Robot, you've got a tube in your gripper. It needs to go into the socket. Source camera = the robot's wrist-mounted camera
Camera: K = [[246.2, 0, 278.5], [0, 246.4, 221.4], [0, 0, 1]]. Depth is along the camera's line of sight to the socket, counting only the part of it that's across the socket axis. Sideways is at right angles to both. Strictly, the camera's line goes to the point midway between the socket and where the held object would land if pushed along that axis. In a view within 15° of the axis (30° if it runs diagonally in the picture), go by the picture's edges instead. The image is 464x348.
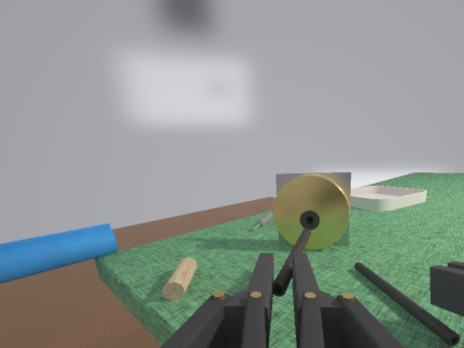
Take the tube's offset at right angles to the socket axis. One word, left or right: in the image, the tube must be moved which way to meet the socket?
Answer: left

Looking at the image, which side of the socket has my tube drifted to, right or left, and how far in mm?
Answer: Right, 3 mm

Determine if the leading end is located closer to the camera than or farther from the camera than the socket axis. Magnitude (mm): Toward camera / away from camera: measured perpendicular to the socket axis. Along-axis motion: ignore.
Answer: Closer, 5 mm

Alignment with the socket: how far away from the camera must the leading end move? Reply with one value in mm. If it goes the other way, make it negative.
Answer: 5

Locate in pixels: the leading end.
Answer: (306,232)

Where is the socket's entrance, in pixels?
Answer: (309,220)

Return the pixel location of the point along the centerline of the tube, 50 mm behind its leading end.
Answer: (296,252)

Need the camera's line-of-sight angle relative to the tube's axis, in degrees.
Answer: 20°

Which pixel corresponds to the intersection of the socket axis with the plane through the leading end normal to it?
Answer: (301,235)

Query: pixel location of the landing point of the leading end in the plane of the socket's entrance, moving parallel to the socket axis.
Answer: (313,218)
